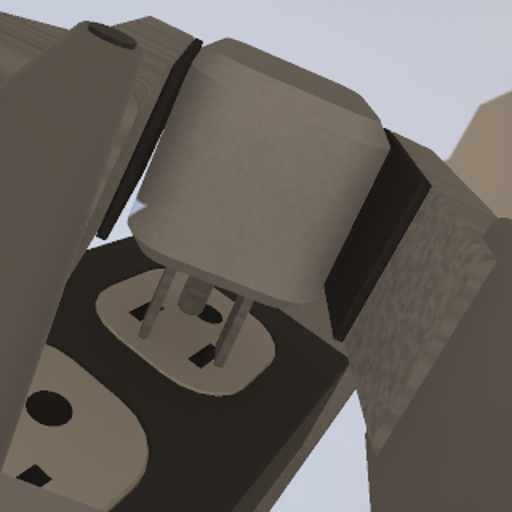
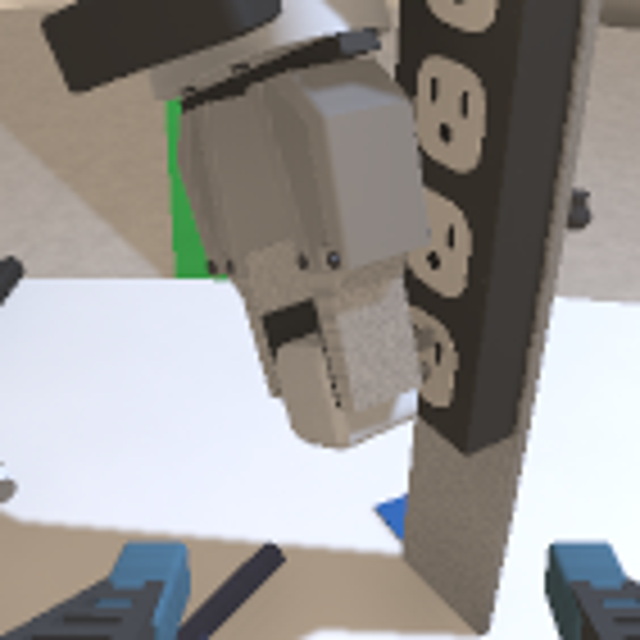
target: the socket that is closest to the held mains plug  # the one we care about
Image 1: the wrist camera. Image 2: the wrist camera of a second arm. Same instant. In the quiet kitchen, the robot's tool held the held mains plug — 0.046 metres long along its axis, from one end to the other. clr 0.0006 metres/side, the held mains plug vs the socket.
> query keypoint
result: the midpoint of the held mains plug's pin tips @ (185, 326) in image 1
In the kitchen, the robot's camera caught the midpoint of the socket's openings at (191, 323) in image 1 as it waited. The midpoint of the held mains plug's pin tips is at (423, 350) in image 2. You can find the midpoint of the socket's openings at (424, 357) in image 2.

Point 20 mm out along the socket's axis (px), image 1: (240, 225)
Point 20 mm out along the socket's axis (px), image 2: (373, 376)
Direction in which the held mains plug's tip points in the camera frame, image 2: [0.78, -0.40, 0.48]
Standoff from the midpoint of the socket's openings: 0 mm
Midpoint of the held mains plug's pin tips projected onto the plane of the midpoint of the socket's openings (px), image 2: (424, 350)
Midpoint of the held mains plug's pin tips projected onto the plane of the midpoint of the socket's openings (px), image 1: (184, 328)

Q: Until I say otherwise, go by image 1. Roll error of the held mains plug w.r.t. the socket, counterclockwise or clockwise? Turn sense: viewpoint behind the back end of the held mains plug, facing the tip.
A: Counterclockwise

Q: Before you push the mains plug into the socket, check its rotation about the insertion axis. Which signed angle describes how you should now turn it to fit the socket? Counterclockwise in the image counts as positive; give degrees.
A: -27°

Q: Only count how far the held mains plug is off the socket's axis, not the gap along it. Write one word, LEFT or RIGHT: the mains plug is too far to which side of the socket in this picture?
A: LEFT

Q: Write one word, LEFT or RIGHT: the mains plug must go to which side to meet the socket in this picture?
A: RIGHT

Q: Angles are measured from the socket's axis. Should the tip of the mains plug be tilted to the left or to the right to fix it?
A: The tip should be tilted to the left.

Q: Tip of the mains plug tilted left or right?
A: Right

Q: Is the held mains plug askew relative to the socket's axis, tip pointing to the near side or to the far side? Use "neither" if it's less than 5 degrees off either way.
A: neither

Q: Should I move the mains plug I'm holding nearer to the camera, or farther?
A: I should move it farther.

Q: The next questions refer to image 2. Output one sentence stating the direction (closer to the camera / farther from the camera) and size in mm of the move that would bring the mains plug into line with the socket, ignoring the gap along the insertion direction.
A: Move it 2 mm farther from the camera.

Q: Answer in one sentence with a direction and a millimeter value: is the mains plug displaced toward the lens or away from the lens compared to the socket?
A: It is displaced 2 mm toward the lens.

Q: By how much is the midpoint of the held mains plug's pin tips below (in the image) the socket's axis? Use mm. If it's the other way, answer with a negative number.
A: -2

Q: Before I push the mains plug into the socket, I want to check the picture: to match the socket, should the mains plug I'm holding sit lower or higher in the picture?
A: lower
